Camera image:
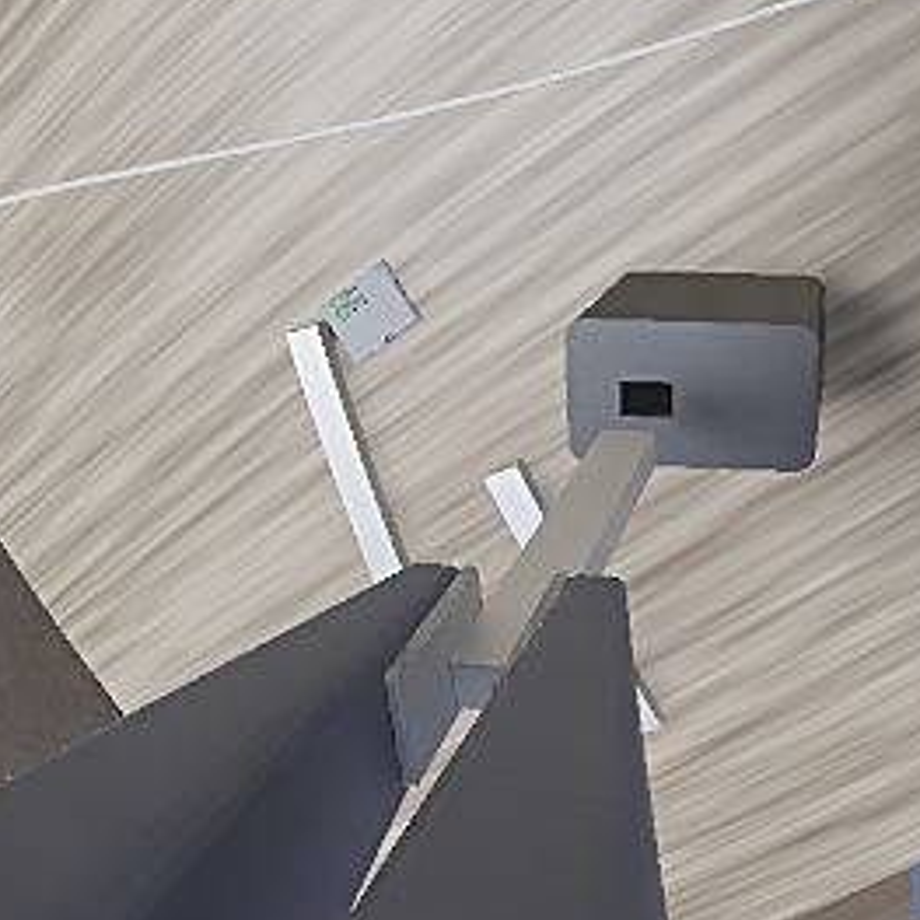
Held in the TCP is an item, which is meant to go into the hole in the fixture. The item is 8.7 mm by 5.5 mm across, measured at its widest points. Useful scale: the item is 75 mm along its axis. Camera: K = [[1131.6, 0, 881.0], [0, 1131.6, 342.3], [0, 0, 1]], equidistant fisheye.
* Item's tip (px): (629, 446)
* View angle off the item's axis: 23 degrees
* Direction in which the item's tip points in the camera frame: [-0.02, -0.24, 0.97]
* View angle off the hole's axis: 20 degrees
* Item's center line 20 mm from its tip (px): (603, 492)
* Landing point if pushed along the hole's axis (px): (654, 404)
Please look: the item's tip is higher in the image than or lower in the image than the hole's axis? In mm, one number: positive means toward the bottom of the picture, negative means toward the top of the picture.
0.9
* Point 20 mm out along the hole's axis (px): (624, 435)
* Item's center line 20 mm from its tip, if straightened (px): (603, 492)
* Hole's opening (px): (646, 399)
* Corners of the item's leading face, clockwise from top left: (602, 429), (655, 431), (656, 463), (603, 461)
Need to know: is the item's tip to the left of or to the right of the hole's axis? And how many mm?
1.3 mm right
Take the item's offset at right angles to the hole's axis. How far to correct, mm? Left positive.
1.3 mm
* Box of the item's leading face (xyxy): [602, 429, 656, 463]
